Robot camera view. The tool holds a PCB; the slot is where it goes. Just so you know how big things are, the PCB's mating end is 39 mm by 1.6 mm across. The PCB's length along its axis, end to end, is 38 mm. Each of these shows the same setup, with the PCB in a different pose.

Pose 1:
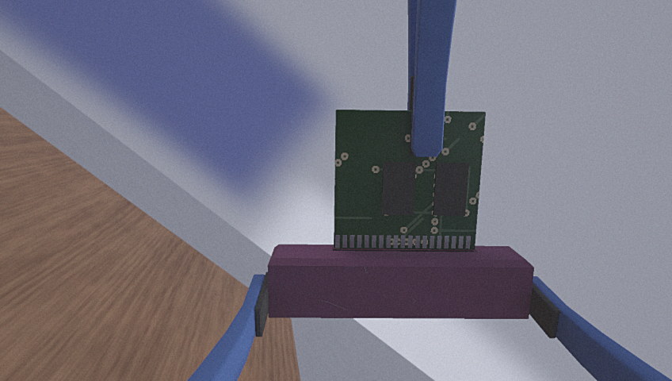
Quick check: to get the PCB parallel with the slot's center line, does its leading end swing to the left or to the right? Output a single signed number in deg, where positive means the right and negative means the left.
0
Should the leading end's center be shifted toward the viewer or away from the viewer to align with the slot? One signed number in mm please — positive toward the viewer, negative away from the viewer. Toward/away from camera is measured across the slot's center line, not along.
0

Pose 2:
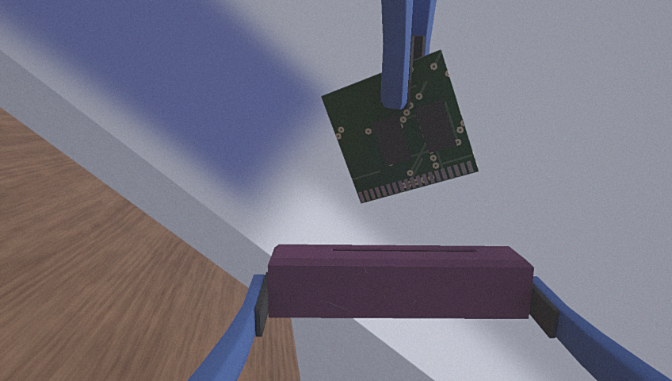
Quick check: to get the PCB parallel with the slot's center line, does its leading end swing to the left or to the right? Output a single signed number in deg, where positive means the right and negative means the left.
-21
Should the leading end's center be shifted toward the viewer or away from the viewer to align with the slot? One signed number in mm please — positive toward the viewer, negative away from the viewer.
+22

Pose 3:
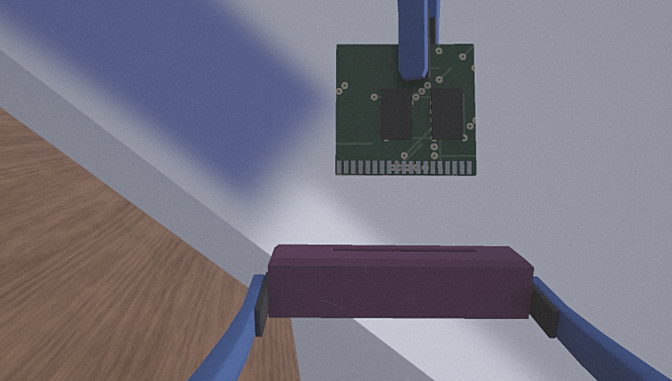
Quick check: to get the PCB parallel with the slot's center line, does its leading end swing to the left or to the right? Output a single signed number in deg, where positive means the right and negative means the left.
-3
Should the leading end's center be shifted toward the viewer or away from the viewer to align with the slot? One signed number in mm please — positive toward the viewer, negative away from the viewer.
+4

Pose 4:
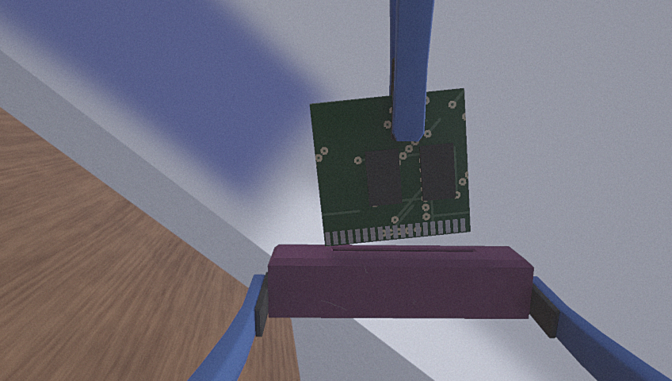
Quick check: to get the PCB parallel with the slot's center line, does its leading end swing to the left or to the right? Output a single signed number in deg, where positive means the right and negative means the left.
-7
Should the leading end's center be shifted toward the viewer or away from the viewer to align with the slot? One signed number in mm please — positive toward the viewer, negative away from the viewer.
-4

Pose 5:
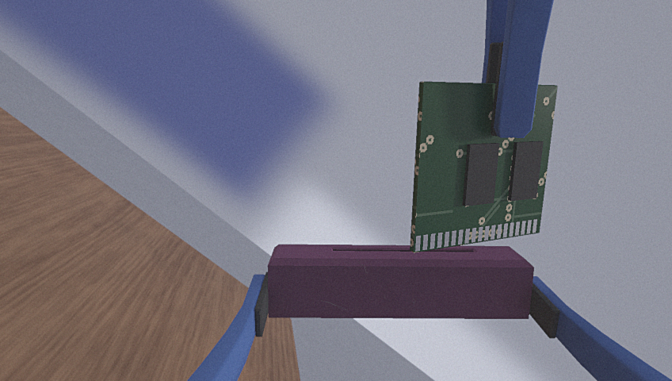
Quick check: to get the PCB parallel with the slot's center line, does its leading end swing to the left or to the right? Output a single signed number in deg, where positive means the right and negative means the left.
0
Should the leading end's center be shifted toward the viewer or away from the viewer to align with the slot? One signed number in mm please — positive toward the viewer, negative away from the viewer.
-9

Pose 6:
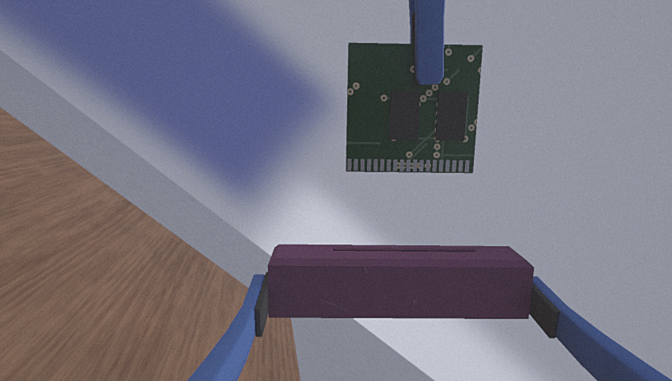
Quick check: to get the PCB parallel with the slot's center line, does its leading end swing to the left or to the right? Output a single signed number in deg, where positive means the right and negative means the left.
0
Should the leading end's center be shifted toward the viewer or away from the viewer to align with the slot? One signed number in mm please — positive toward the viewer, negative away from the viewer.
+17

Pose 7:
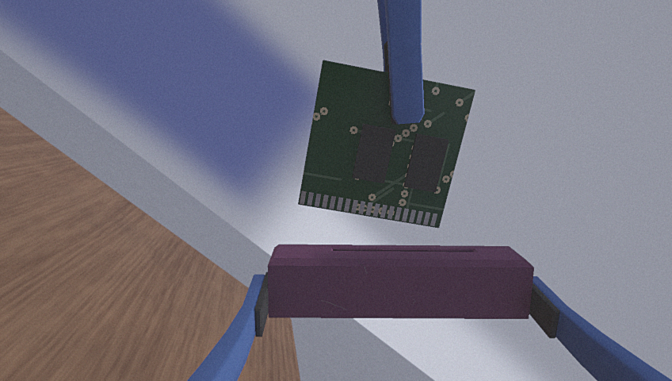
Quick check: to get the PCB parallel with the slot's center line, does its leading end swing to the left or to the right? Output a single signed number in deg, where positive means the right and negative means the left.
+10
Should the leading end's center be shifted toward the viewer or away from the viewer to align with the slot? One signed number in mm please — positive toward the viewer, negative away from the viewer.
-2

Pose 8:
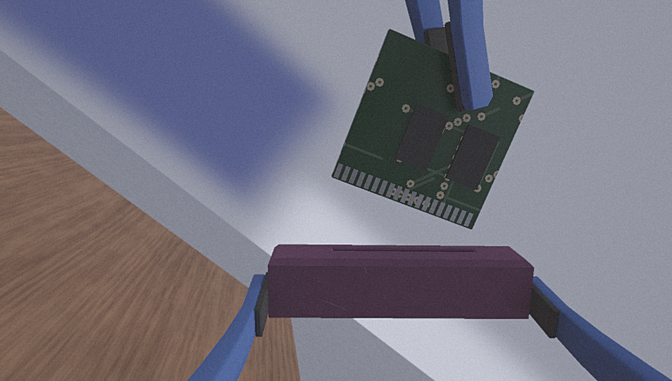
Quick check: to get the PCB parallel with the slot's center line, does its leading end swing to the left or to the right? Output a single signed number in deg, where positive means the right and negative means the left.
+20
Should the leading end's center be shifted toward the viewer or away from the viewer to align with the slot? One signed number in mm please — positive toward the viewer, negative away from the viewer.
-8
